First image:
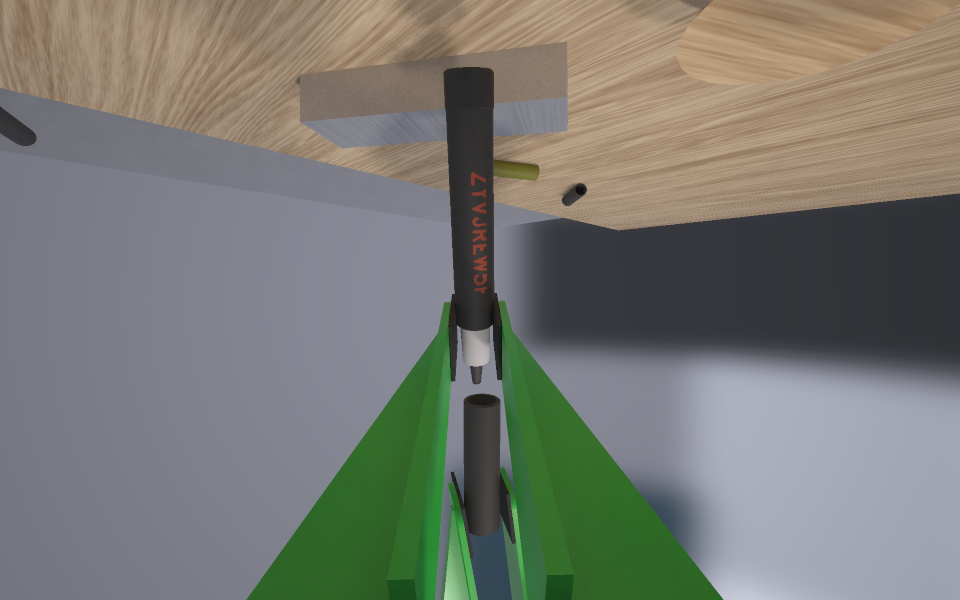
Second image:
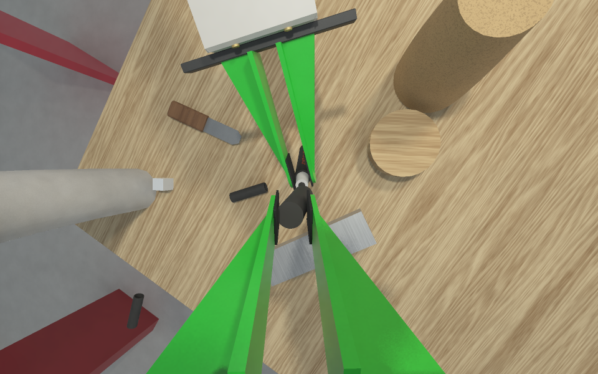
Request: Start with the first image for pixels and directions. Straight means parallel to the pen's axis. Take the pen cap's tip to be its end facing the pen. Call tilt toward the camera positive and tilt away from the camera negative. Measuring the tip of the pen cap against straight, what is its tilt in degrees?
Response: -16°

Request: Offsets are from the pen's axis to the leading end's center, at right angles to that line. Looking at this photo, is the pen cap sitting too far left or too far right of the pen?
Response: It's sitting too far right.
